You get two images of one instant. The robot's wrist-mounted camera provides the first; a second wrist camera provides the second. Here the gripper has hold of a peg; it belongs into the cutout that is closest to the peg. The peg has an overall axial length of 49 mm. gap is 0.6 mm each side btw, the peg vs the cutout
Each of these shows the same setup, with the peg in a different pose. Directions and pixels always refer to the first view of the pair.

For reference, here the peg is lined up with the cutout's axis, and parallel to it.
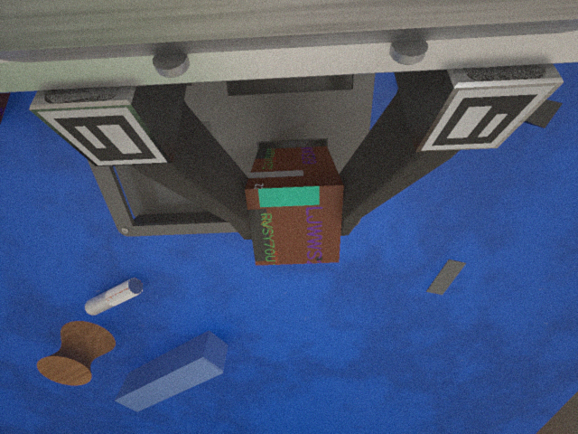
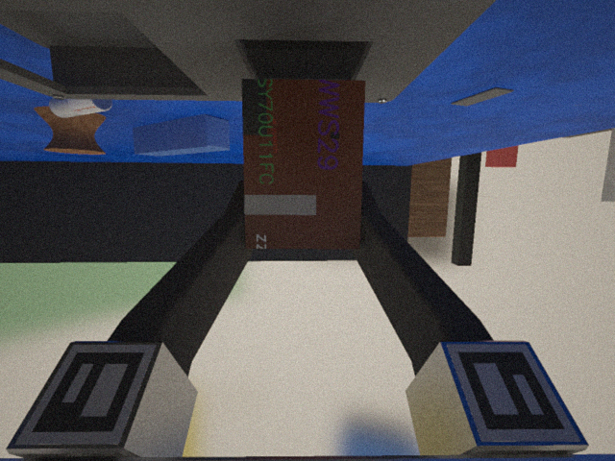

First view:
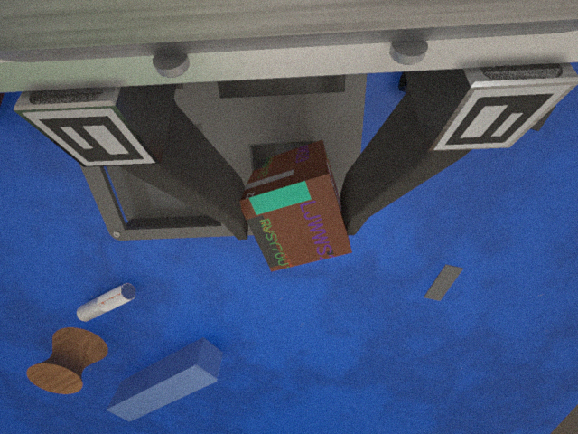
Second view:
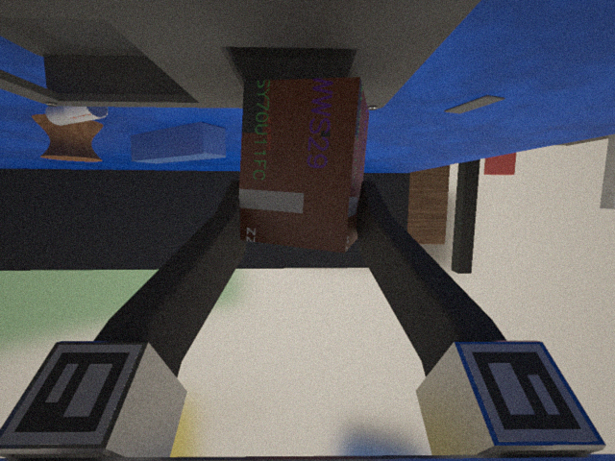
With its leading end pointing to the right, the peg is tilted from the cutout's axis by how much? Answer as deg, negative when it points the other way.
3.7

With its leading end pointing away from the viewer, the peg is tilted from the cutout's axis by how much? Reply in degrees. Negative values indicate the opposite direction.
-0.2

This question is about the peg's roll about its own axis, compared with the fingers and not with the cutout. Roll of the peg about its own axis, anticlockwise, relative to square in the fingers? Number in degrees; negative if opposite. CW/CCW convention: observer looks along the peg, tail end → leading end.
16.8
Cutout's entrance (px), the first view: [286, 176]
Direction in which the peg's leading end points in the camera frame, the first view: [0.06, -0.49, 0.87]

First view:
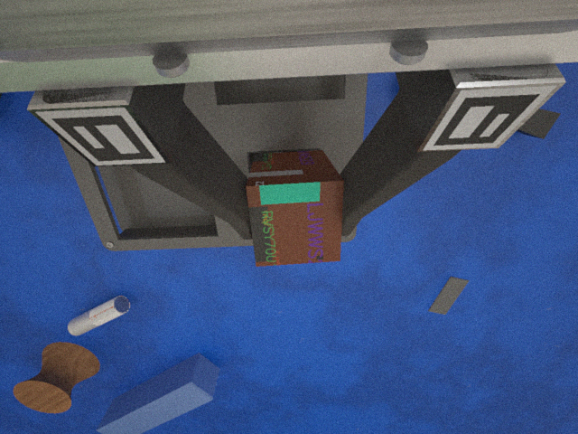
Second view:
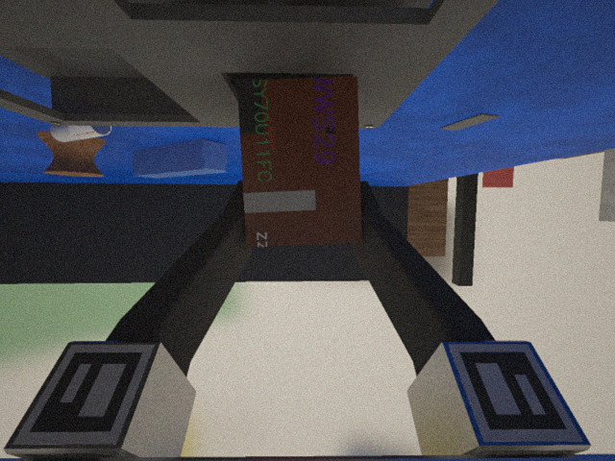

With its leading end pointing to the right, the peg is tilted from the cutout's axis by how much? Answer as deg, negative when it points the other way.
-2.7

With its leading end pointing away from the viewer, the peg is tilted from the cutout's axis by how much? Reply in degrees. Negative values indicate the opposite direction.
0.2

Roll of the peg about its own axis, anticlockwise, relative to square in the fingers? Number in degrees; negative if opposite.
0.0
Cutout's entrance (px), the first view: [285, 184]
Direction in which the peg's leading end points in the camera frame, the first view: [-0.04, -0.44, 0.90]

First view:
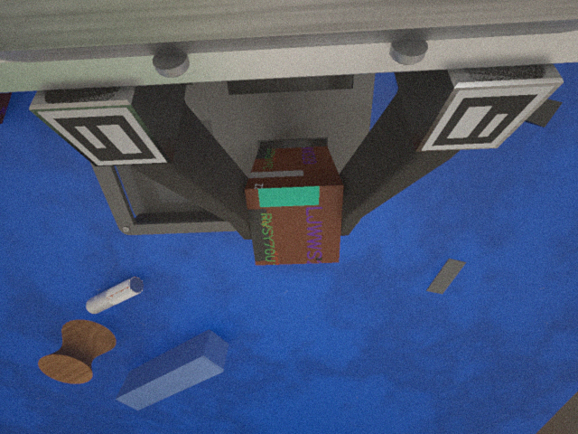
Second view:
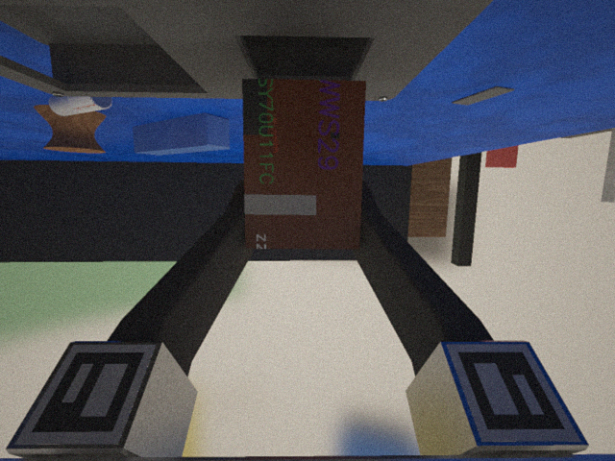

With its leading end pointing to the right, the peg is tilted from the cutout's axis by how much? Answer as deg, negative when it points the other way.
0.1

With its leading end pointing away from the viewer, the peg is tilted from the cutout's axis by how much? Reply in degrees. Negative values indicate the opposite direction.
0.0

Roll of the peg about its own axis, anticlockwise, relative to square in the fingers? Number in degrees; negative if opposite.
0.0
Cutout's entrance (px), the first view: [293, 172]
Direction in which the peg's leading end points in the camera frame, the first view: [0.00, -0.51, 0.86]

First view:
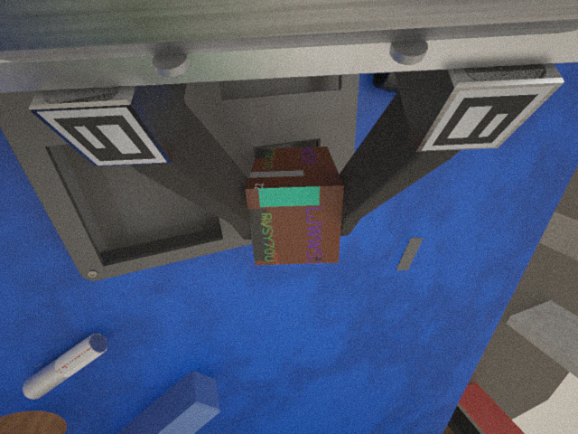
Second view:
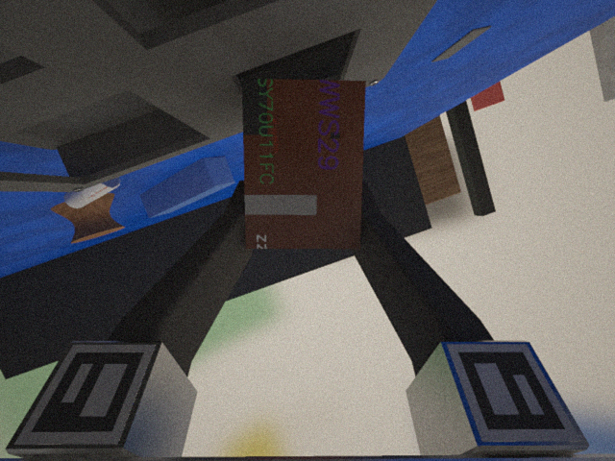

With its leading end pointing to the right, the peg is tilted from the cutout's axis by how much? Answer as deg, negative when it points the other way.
19.5

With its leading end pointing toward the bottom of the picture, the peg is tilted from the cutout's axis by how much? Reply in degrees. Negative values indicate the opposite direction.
-2.4

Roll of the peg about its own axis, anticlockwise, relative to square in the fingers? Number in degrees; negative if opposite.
-0.6
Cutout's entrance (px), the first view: [289, 176]
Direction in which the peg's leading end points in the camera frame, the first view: [0.00, -0.51, 0.86]
